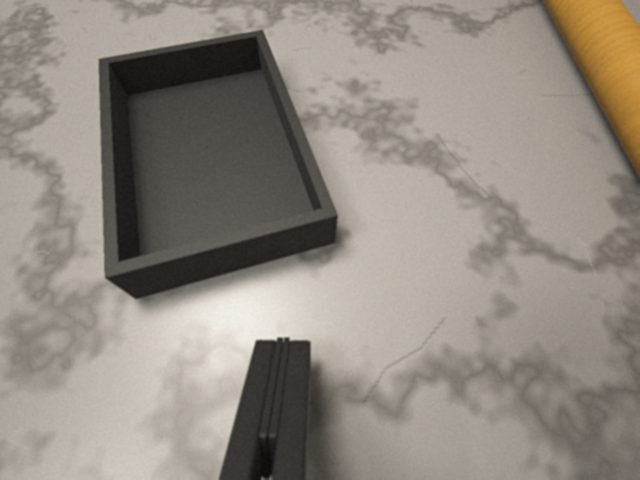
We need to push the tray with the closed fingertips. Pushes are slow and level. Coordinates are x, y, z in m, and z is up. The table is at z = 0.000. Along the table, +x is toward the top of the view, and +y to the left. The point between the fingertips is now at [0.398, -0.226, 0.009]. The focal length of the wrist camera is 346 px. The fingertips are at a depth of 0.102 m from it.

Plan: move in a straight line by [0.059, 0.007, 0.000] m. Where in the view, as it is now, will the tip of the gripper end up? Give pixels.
[273, 192]

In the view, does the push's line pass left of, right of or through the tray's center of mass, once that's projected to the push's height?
Right of it

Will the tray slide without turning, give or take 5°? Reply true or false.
false

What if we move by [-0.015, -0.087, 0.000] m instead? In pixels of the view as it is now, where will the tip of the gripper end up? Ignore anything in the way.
[599, 414]

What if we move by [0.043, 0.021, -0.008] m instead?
[236, 238]

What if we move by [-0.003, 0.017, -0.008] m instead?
[230, 372]

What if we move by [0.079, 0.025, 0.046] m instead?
[195, 37]
